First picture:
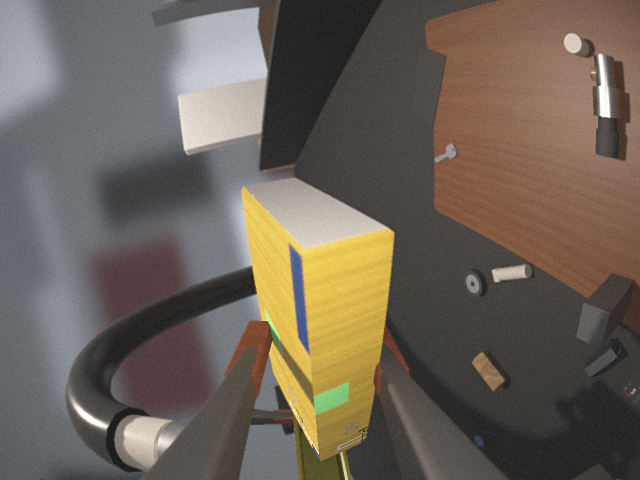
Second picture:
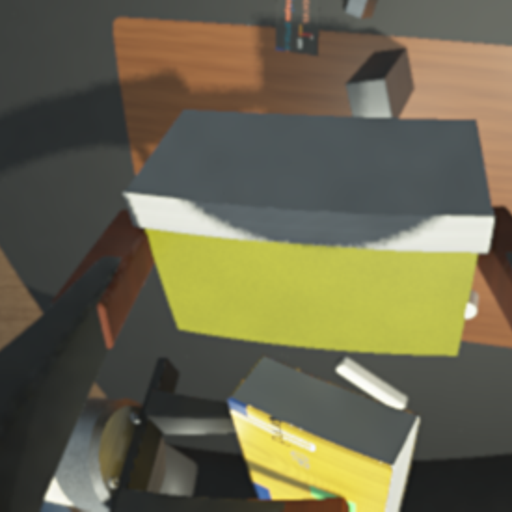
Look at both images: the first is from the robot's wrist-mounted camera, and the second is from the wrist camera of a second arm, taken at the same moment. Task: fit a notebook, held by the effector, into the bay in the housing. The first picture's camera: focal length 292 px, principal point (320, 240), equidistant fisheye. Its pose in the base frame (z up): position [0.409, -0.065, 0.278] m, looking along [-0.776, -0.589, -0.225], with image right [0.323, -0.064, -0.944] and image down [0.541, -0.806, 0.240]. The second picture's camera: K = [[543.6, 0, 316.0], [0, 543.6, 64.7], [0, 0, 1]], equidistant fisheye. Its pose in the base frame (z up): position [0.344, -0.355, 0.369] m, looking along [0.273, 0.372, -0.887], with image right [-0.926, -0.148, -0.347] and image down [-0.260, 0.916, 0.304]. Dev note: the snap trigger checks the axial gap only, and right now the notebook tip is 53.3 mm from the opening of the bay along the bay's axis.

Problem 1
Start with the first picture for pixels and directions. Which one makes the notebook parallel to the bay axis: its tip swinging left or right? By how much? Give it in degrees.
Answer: left, 1.4°
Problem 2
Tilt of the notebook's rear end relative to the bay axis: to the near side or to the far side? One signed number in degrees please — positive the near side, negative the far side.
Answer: 0.7
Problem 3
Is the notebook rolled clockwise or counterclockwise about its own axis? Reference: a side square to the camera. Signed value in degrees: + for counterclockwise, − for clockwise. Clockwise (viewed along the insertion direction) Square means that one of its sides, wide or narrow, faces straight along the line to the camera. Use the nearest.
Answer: 20.9
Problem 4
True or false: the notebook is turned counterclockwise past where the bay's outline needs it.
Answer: True
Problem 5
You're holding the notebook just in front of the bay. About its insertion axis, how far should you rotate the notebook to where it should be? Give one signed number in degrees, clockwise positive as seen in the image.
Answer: +19.1°
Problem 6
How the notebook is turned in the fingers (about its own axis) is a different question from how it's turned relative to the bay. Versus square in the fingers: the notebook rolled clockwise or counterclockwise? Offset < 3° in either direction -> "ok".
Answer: counterclockwise
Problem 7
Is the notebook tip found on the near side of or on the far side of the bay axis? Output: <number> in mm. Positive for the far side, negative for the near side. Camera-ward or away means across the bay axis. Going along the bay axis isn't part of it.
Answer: -2
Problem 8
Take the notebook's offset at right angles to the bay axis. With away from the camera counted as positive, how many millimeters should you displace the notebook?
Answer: 2 mm
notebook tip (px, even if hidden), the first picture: (314, 406)
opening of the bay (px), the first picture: (320, 445)
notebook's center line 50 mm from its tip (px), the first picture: (308, 334)
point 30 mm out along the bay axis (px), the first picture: (319, 424)
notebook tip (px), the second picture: (321, 408)
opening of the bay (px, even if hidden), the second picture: (322, 299)
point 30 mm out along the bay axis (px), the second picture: (327, 365)
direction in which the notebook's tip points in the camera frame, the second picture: [-0.04, -0.92, -0.40]
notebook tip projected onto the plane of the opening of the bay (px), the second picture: (311, 305)
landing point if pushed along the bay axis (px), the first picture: (316, 449)
